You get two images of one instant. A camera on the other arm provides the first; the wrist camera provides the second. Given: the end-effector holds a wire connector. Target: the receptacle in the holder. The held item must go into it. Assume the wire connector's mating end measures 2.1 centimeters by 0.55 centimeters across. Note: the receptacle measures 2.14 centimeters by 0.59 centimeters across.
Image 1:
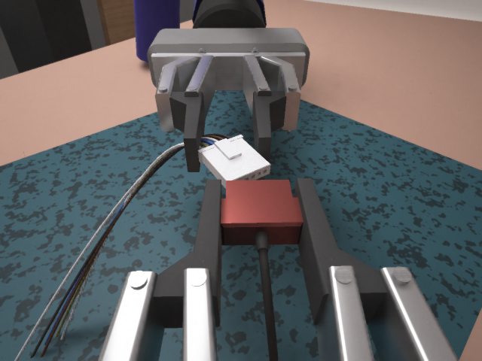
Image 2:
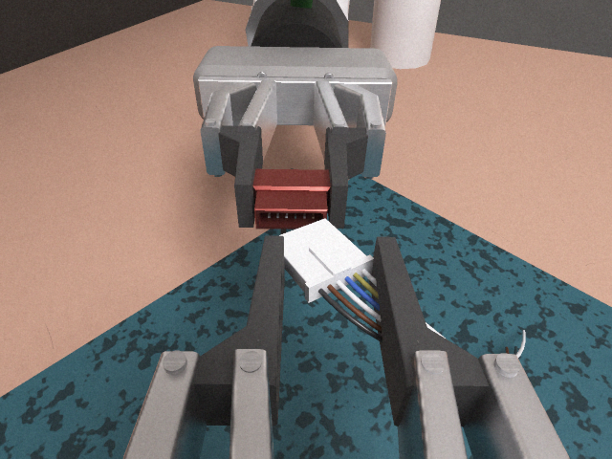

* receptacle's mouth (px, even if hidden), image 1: [257, 187]
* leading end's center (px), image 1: [250, 177]
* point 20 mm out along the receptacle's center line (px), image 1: [254, 156]
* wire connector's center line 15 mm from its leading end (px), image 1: [230, 158]
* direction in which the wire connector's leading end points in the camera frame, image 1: [0.54, 0.58, -0.61]
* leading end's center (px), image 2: [298, 234]
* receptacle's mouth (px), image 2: [291, 220]
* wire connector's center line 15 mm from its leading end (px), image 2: [324, 261]
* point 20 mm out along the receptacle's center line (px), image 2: [289, 261]
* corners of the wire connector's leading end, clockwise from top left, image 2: [269, 238], [325, 217], [324, 230], [269, 251]
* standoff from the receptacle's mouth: 6.5 mm
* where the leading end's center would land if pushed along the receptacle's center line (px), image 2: [298, 222]
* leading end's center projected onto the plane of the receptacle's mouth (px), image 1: [250, 188]

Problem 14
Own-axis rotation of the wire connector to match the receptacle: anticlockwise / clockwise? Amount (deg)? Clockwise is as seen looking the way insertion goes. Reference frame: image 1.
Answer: 0°

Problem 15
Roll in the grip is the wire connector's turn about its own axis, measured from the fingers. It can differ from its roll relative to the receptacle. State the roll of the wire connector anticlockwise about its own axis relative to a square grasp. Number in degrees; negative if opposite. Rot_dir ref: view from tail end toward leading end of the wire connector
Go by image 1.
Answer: 0

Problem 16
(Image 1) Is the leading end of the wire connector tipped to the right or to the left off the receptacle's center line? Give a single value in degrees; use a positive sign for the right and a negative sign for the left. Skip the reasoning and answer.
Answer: 31

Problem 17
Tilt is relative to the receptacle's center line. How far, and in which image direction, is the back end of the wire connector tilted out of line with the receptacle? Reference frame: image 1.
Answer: 31° to the left

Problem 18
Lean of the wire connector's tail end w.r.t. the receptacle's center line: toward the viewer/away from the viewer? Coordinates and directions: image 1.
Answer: toward

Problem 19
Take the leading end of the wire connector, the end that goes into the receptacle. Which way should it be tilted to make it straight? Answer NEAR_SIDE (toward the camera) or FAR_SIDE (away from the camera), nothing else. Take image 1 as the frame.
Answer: NEAR_SIDE
